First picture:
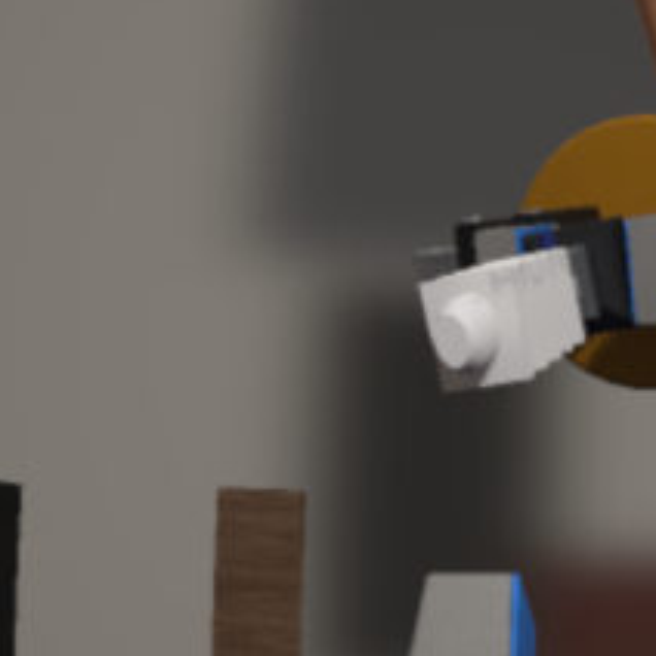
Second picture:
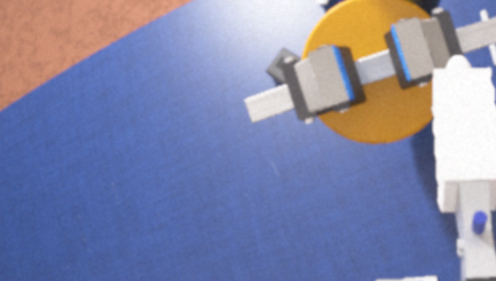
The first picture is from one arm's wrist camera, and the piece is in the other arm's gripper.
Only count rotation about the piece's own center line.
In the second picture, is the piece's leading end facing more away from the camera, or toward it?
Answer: away
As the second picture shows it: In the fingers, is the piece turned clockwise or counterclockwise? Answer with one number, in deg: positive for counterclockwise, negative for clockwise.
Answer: -6
